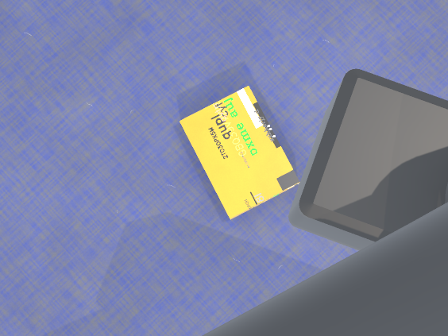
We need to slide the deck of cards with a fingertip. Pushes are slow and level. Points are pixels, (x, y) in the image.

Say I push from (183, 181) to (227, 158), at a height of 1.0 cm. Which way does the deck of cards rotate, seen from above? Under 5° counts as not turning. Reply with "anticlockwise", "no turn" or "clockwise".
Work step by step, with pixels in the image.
In the image, it goes mostly right.
The center of mass is at (239, 152).
The push's line passes through the center of mass.
Pushing right, through the center of mass, slides it with almost no turn.
Answer: no turn
